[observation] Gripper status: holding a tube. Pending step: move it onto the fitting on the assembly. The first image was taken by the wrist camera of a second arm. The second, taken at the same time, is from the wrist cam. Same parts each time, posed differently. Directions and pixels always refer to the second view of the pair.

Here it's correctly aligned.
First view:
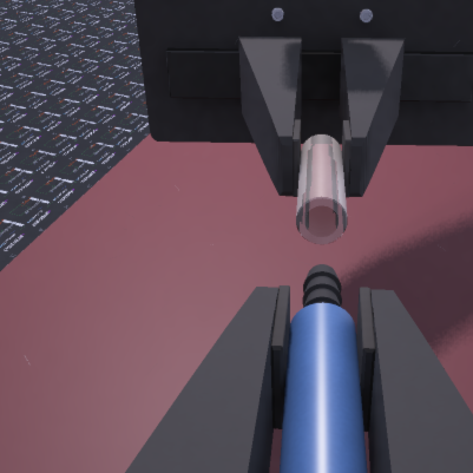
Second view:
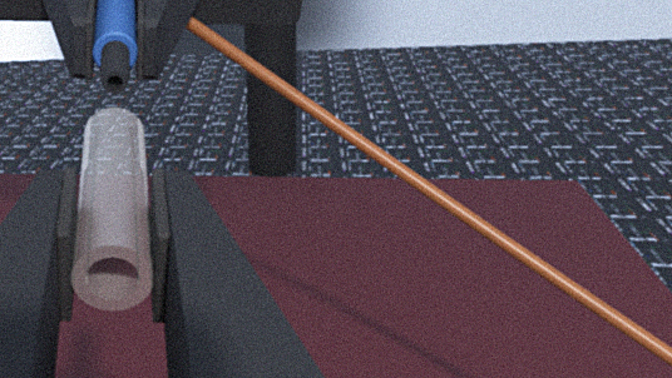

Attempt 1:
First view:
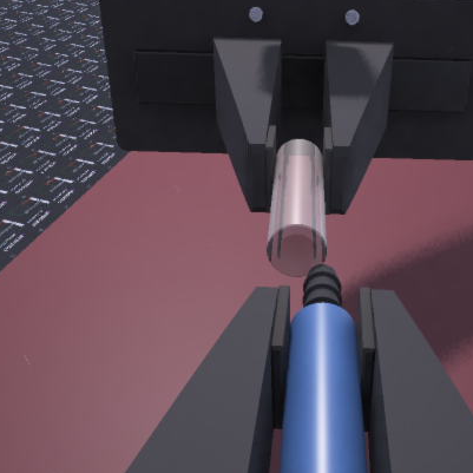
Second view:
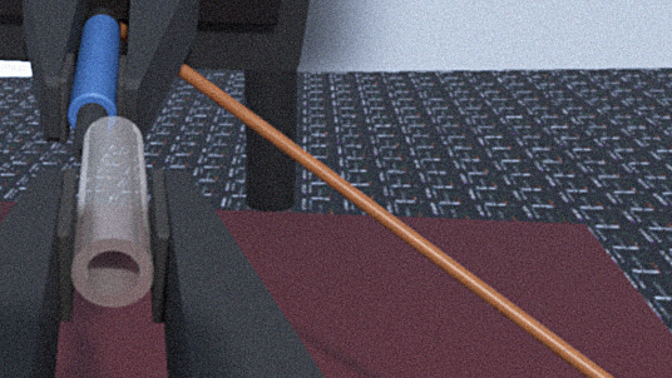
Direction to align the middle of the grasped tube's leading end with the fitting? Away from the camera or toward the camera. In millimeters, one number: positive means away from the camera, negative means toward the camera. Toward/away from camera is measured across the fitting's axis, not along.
4.3

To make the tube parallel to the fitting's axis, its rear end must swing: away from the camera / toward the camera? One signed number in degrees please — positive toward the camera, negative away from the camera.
-3

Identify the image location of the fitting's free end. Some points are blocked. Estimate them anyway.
[88, 154]

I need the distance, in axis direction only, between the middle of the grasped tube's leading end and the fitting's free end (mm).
2.7

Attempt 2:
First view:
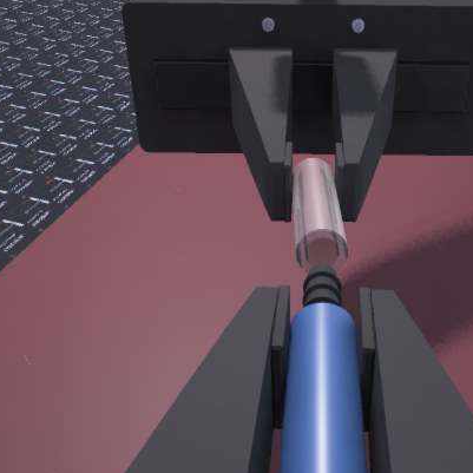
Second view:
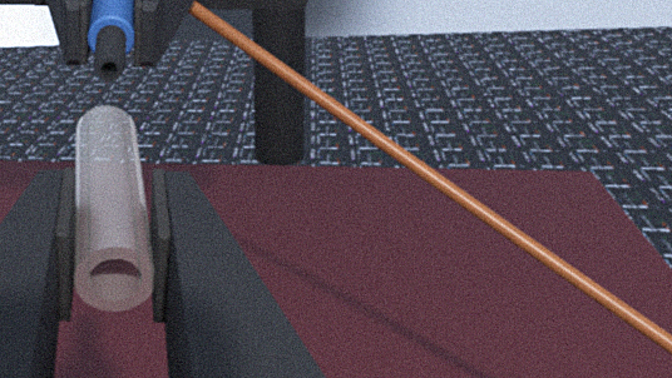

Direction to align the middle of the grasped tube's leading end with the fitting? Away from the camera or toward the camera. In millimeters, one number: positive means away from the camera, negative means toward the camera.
-4.9

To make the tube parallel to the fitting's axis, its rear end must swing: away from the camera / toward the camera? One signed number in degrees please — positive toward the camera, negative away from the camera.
-1

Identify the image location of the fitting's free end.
[109, 69]

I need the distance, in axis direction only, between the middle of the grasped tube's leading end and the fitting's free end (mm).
20.2

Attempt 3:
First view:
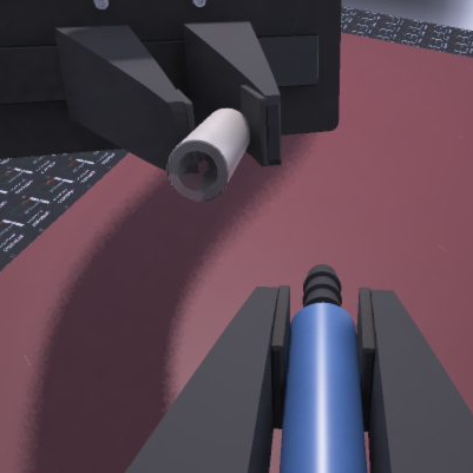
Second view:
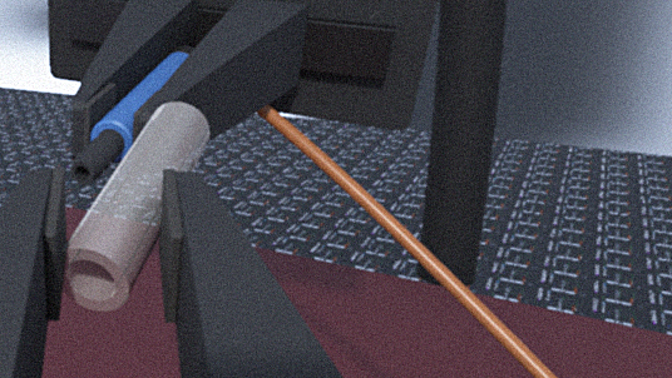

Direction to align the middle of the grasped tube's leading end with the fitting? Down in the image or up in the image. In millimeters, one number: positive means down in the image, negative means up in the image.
17.8

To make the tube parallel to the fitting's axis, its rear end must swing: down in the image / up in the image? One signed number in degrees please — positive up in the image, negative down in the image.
8

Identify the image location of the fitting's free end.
[81, 173]

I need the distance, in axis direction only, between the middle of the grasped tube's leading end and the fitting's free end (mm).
8.0

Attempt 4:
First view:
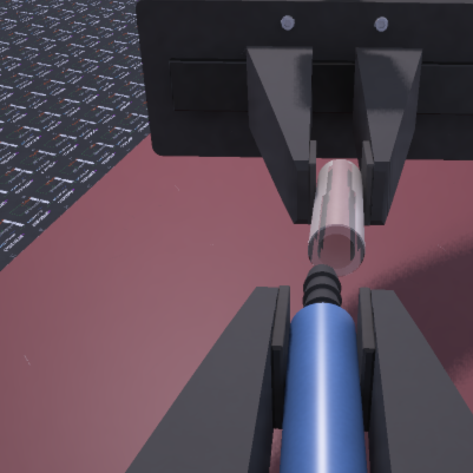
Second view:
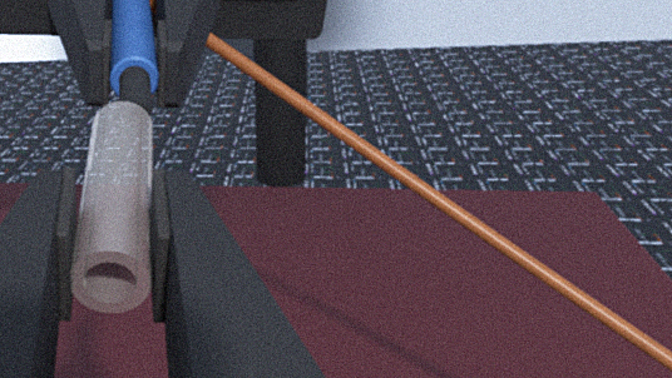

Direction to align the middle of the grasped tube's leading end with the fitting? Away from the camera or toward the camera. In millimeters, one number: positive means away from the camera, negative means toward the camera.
1.5

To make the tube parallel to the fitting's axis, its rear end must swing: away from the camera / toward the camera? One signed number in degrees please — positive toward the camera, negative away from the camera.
3

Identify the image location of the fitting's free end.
[136, 114]

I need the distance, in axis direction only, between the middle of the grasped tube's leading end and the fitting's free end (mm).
8.6
